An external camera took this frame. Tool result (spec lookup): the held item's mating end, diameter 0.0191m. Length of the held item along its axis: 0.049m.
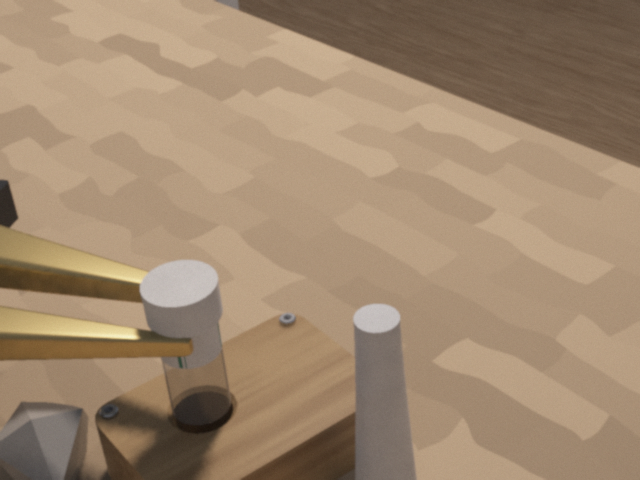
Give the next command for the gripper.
It's lined up and straight, so slide it straight in.
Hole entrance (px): [202, 408]
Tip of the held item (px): [201, 406]
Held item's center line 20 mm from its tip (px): [192, 358]
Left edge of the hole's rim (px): [171, 414]
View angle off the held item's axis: 48°
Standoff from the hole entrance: 1 mm
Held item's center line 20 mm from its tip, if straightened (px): [192, 357]
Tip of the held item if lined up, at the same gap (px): [201, 406]
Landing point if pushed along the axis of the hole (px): [202, 408]
